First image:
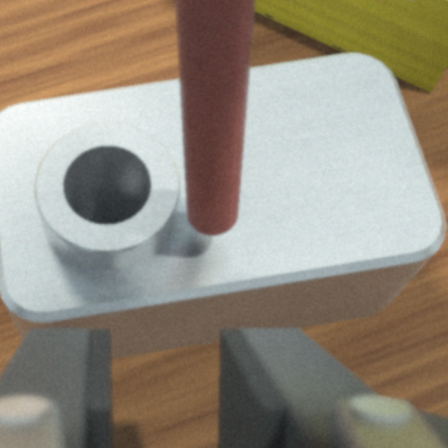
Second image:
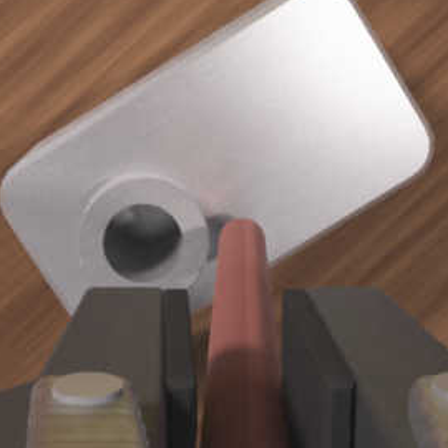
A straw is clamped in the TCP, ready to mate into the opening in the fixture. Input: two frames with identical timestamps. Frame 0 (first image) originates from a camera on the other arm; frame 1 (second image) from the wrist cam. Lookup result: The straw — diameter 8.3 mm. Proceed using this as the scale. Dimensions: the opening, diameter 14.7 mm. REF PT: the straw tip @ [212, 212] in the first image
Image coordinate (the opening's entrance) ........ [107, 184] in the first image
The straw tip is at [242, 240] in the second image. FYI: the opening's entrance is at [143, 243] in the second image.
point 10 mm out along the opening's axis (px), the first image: [104, 155]
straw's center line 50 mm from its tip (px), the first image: [214, 4]
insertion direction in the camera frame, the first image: [0.03, 0.41, 0.91]
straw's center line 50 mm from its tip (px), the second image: [243, 320]
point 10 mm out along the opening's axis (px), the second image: [142, 255]
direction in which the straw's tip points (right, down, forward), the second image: [0.07, -0.12, 0.99]
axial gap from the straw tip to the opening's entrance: 2 mm
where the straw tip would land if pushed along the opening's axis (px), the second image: [241, 238]
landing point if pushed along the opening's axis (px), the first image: [211, 217]

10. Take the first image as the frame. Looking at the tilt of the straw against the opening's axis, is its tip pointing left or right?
right

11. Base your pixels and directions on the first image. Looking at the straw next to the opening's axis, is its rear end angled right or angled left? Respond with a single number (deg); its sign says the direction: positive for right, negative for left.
-4.4

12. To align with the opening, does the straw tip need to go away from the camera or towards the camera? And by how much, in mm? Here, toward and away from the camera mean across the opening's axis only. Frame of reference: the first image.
away, 5 mm

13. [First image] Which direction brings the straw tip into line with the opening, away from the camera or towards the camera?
away

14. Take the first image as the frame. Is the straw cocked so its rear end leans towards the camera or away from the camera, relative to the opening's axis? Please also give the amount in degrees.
away, 1.4 degrees

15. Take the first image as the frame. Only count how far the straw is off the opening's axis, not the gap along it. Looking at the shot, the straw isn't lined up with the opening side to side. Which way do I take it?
Left

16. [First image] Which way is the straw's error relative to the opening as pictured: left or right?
Right

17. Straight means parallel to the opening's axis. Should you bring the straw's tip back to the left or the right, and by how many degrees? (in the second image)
The left, 4.6°

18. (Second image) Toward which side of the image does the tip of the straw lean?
Right
